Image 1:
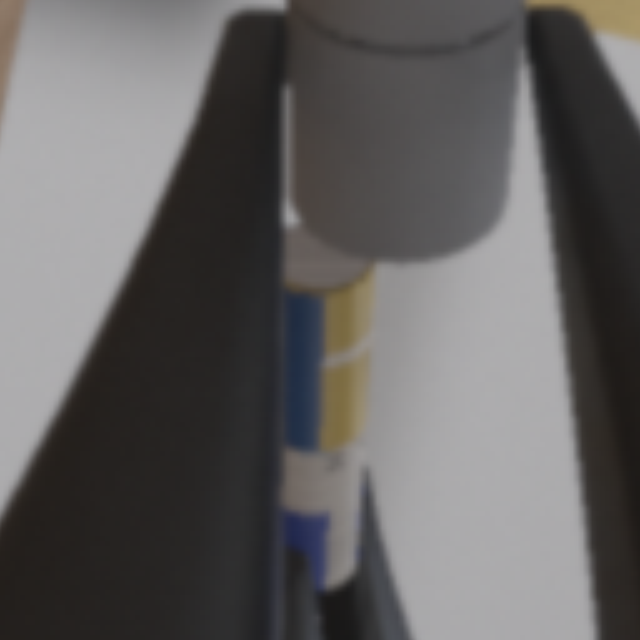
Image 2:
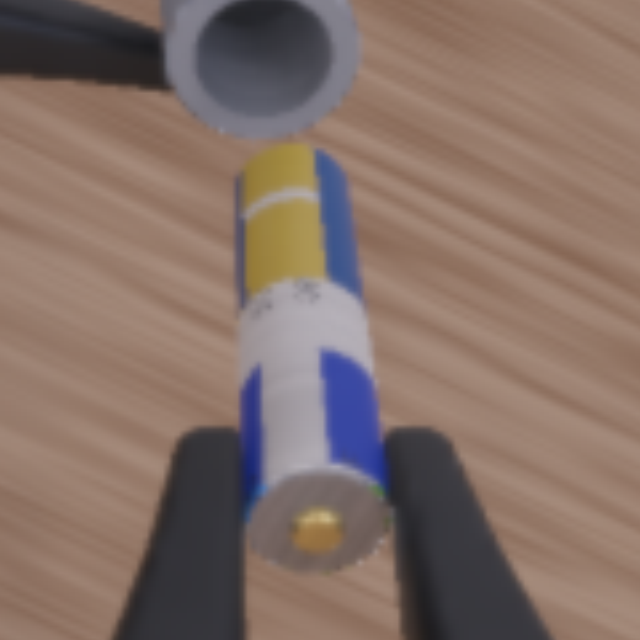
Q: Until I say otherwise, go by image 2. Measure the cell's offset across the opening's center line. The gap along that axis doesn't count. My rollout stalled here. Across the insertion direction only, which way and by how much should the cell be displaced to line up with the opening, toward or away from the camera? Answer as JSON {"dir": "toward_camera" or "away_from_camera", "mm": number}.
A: {"dir": "toward_camera", "mm": 8.1}

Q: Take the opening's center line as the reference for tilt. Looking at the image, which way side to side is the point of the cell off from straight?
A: Right
